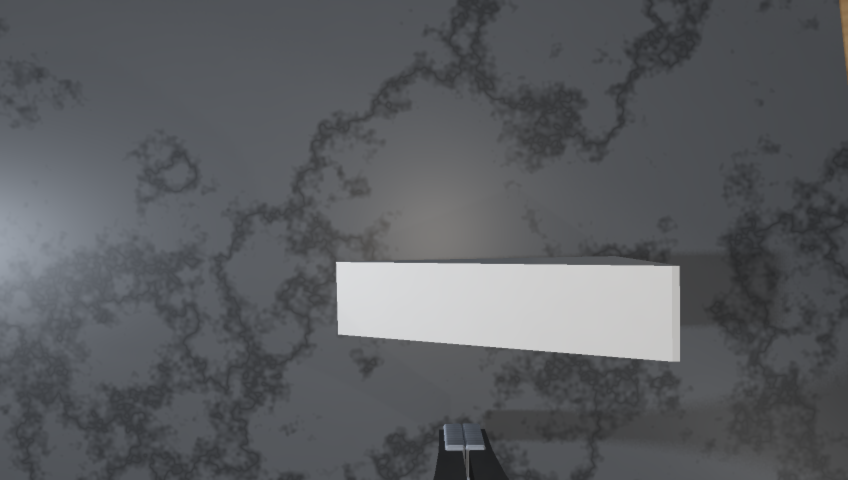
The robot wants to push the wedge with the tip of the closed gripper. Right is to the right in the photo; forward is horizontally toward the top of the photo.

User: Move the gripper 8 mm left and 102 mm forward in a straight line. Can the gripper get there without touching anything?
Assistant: No.
